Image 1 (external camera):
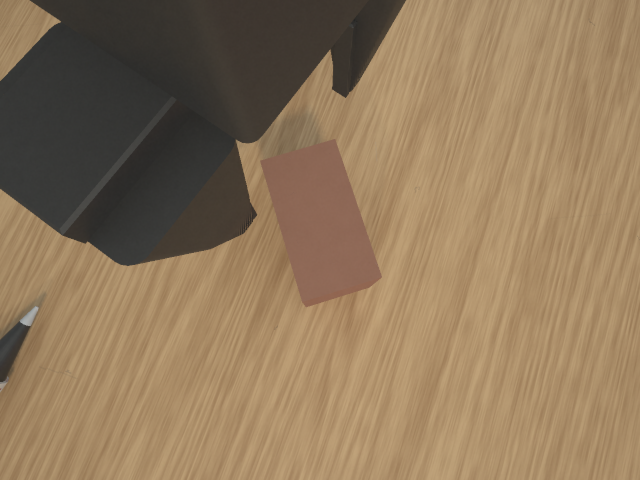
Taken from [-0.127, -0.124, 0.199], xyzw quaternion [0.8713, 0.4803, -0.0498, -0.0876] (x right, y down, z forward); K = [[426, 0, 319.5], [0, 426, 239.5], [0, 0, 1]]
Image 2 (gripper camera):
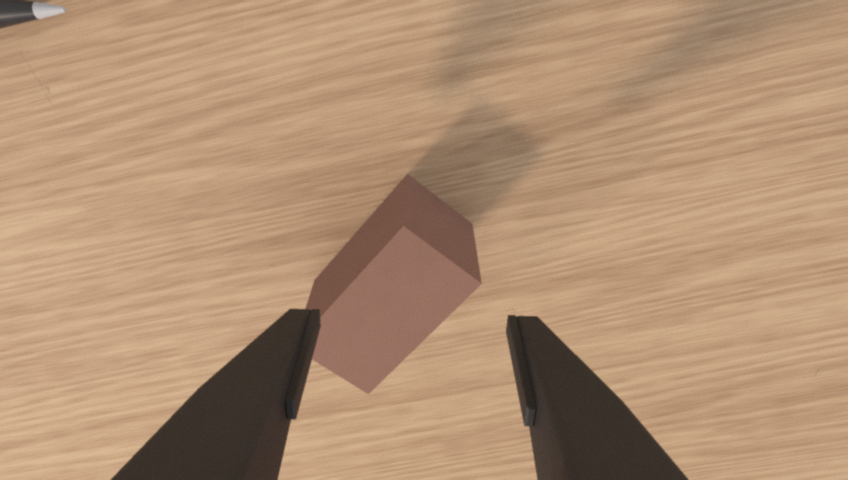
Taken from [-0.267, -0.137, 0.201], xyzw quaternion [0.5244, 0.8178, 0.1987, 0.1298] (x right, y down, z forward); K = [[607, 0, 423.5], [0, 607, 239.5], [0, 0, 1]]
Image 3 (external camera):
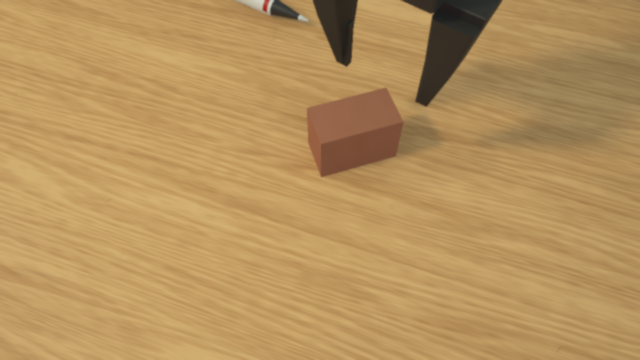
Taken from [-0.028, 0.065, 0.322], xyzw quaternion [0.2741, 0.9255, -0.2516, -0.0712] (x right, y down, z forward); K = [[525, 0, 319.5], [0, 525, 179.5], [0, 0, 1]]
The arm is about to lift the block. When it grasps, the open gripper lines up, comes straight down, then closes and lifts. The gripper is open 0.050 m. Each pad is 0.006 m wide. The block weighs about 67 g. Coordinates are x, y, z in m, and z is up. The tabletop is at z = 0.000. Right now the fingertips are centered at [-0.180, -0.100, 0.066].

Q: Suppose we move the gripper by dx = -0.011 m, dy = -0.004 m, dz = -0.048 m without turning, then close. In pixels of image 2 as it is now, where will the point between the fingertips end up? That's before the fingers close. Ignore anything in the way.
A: [419, 208]

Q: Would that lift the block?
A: No.

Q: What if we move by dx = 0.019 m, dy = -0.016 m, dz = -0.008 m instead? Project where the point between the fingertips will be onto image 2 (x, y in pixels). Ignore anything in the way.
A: [336, 334]

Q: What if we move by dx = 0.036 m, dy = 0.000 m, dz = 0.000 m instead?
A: [363, 412]

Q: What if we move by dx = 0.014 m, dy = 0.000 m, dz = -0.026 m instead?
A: [396, 306]
